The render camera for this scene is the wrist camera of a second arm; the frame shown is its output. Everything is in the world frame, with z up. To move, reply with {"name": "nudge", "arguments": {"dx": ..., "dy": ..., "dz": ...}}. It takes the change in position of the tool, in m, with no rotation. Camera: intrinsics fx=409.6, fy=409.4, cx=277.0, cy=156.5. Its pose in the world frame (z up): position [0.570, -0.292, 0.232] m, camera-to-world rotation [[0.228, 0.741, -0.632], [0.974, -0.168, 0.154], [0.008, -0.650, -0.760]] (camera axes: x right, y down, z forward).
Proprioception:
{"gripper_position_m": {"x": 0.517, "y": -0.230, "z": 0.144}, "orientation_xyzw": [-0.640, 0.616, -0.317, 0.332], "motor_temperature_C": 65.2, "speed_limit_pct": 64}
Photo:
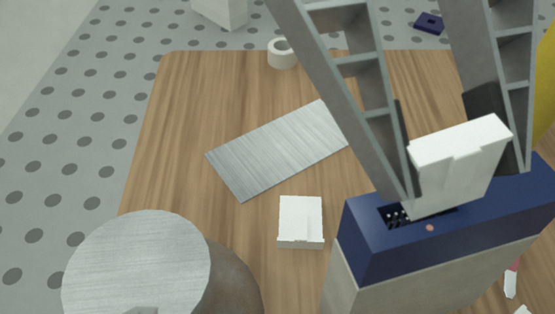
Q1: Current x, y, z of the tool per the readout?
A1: {"x": 0.517, "y": -0.230, "z": 0.144}
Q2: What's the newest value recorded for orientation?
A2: [-0.640, 0.616, -0.317, 0.332]
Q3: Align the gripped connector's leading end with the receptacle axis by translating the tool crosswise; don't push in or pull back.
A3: {"name": "nudge", "arguments": {"dx": 0.000, "dy": -0.007, "dz": 0.000}}
